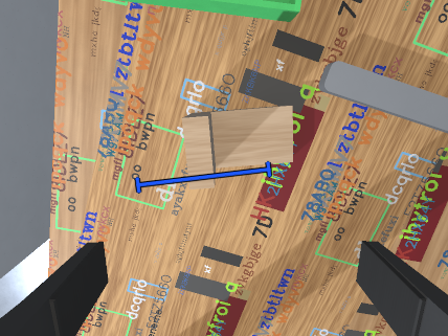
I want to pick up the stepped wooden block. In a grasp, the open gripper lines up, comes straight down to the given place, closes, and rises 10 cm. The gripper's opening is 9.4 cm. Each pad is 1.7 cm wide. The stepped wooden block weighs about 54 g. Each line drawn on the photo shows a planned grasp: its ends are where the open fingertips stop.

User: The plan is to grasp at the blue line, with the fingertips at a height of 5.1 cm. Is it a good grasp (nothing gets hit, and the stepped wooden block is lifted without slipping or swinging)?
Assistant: Yes.
